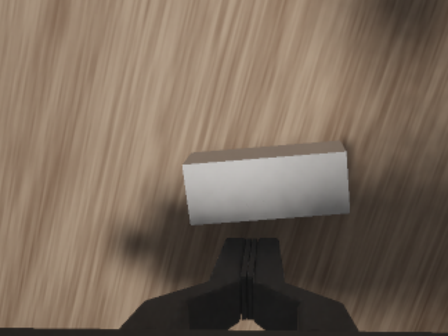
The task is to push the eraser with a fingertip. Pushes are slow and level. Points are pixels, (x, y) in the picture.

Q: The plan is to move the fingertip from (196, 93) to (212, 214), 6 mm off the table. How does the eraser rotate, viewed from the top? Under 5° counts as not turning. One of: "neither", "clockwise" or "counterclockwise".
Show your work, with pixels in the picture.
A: In the picture, it goes mostly down.
The center of mass is at (267, 181).
The push's line passes left of the center of mass.
Pushing down, left of the center of mass, turns it counterclockwise.
Answer: counterclockwise
